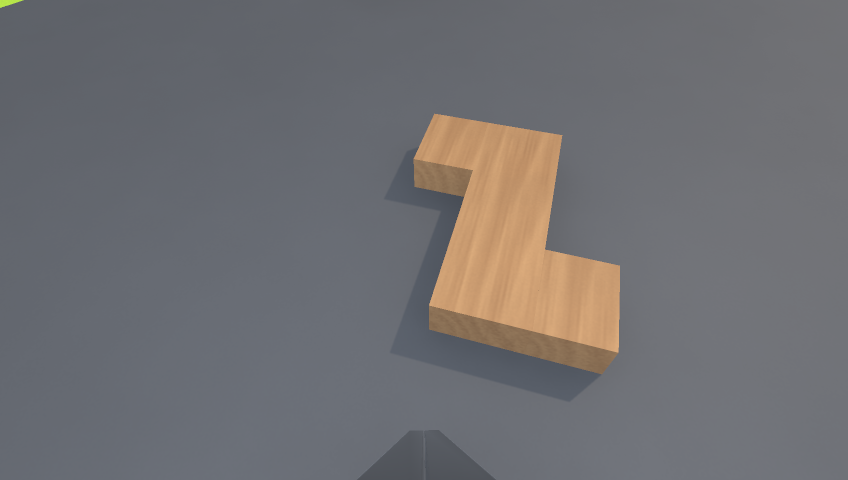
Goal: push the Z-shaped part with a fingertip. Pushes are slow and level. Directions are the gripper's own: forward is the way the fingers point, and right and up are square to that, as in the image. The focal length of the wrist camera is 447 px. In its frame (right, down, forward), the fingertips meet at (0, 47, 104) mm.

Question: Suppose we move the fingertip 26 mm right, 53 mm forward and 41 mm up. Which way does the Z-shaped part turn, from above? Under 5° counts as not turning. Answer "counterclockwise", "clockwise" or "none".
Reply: none

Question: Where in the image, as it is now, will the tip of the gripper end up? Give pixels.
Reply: (499, 222)

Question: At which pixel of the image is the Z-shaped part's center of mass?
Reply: (503, 220)

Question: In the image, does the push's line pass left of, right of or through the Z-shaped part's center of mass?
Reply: Through it
